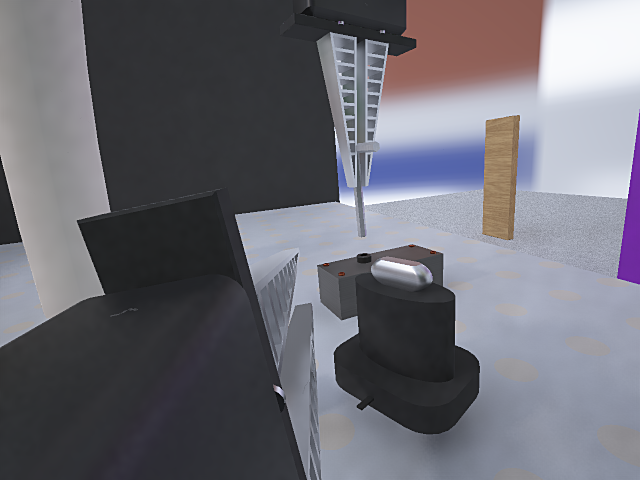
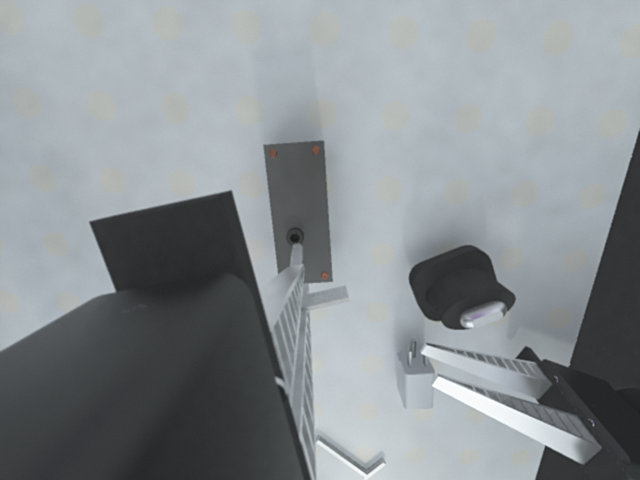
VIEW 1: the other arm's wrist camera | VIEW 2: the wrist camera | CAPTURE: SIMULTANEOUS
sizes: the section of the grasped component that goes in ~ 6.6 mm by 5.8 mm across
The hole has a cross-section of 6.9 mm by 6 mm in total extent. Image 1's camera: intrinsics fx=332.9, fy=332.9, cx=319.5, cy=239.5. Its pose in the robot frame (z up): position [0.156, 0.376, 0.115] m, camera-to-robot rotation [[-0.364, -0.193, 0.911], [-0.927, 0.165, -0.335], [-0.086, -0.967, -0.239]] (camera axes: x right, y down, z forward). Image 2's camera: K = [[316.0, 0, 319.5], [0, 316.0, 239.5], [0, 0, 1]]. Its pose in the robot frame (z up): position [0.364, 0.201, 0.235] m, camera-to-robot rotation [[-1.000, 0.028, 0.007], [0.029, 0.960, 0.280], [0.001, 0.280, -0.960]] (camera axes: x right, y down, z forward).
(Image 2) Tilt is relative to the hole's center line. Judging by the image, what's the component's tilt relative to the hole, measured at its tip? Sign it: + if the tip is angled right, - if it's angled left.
-3°

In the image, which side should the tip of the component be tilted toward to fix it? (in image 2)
Right

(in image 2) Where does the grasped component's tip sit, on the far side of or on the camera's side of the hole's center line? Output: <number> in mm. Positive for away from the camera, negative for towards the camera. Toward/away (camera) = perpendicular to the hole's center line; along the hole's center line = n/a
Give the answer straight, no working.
0.8

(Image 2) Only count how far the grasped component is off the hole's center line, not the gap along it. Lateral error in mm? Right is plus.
3.1 mm

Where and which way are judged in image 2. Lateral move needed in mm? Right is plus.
-3.1 mm

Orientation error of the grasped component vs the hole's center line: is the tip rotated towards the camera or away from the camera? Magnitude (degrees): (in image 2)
towards, 3 degrees

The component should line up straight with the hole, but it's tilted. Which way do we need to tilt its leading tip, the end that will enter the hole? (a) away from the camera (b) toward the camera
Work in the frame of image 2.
a

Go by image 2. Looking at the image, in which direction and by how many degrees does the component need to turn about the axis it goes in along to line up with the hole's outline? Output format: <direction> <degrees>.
clockwise 10

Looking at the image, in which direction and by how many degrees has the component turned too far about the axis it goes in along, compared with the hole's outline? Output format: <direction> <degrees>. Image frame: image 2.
counterclockwise 10

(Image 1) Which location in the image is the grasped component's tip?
(362, 236)

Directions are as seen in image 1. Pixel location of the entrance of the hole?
(363, 255)

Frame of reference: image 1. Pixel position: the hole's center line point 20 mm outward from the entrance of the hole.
(362, 230)

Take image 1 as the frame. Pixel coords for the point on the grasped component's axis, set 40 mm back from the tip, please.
(357, 184)

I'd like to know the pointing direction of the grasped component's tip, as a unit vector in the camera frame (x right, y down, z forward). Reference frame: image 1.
[0.13, 0.95, 0.29]

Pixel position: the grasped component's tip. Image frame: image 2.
(297, 248)

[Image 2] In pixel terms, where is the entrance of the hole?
(294, 238)

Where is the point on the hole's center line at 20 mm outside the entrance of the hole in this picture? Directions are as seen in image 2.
(292, 247)

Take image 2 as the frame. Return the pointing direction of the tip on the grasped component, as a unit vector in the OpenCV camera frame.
[-0.04, -0.34, 0.94]

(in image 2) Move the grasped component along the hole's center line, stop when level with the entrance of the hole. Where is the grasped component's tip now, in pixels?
(299, 240)

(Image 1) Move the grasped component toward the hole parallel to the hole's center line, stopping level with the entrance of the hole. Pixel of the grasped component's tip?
(363, 256)
